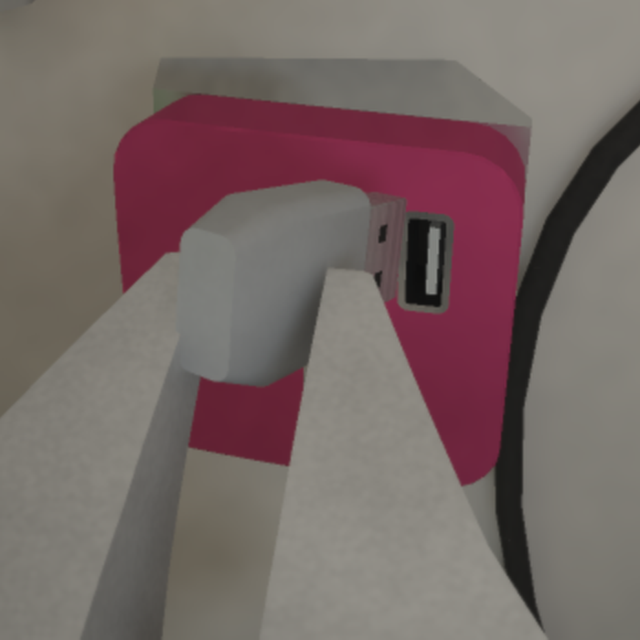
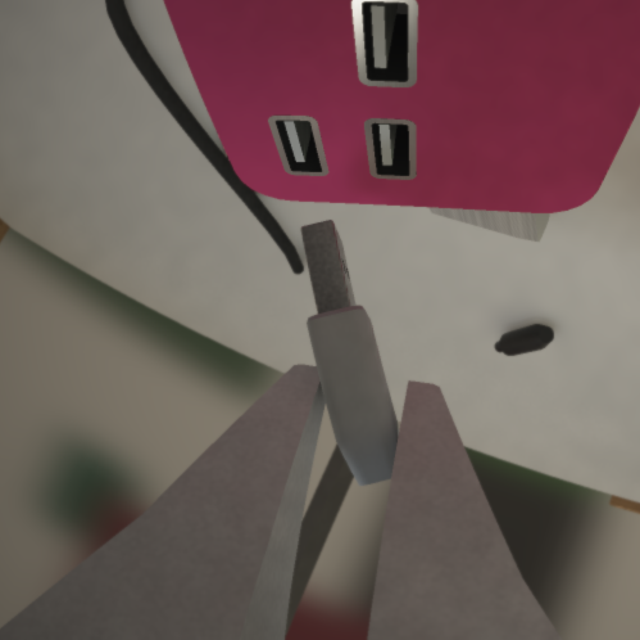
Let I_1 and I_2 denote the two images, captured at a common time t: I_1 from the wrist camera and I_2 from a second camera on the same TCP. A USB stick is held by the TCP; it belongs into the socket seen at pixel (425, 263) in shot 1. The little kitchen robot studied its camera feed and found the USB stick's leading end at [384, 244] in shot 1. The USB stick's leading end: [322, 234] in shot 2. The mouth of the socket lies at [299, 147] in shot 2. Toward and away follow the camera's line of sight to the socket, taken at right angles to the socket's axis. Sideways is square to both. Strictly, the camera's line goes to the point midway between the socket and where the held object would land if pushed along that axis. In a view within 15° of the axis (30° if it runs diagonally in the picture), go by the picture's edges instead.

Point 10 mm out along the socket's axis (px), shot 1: [414, 299]
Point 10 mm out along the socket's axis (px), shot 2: [287, 210]
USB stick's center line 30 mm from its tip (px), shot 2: [373, 447]
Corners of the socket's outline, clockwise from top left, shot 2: [274, 119], [310, 120], [322, 172], [291, 171]
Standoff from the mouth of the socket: 0.99 cm
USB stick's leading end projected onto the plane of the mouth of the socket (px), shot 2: [331, 174]
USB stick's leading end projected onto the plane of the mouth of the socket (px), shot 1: [398, 213]
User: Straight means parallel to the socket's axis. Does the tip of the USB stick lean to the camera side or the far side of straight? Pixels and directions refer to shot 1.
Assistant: It leans to the far side, by 8°.
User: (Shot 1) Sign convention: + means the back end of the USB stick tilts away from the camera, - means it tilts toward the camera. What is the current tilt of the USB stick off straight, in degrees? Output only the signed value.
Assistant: -8
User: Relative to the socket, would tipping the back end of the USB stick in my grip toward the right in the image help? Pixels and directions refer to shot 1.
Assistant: Yes
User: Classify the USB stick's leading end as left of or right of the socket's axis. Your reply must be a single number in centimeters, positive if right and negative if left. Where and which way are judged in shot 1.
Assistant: -0.54
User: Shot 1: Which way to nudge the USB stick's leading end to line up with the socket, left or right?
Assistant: Right
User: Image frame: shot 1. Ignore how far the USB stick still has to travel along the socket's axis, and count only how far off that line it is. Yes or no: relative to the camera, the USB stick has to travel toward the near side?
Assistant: No
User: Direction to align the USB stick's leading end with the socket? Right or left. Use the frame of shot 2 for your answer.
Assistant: Left
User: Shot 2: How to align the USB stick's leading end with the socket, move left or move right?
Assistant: Left
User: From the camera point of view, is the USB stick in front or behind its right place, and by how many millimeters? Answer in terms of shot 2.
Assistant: Behind, 5.4 mm
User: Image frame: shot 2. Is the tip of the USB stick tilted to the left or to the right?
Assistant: The tip is tilted to the left.
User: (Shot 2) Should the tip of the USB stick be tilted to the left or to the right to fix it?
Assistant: The tip should be tilted to the right.
